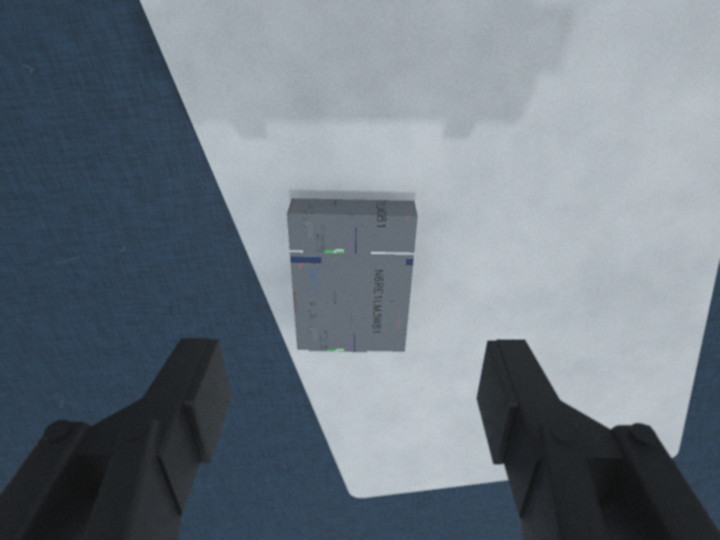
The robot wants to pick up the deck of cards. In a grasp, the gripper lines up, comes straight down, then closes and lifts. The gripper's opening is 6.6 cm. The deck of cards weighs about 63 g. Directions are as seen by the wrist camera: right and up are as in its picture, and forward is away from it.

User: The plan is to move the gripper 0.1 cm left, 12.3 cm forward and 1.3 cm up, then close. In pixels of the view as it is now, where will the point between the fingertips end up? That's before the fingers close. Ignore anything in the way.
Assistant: (354, 294)

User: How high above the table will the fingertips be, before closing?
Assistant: 0.6 cm

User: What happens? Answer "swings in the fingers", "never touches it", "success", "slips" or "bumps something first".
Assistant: success
